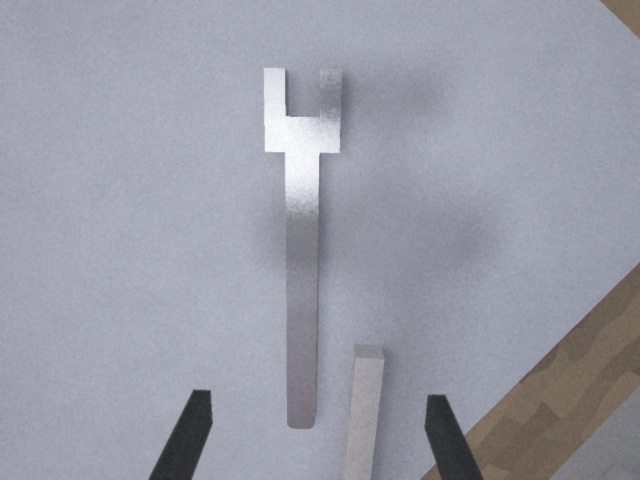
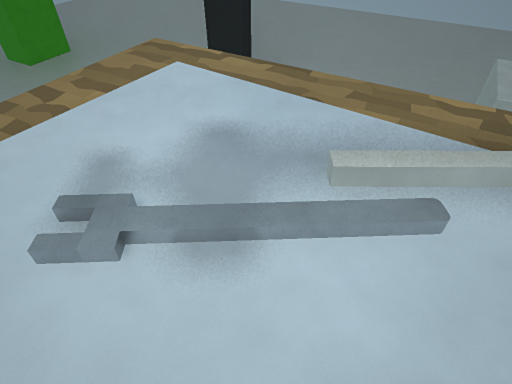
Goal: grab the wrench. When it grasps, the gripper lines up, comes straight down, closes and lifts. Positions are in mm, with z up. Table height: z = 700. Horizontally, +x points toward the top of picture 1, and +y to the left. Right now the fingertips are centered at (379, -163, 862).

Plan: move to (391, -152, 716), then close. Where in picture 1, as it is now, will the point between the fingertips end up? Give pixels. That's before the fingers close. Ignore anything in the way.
(303, 225)

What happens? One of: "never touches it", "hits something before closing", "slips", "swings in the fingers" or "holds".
never touches it
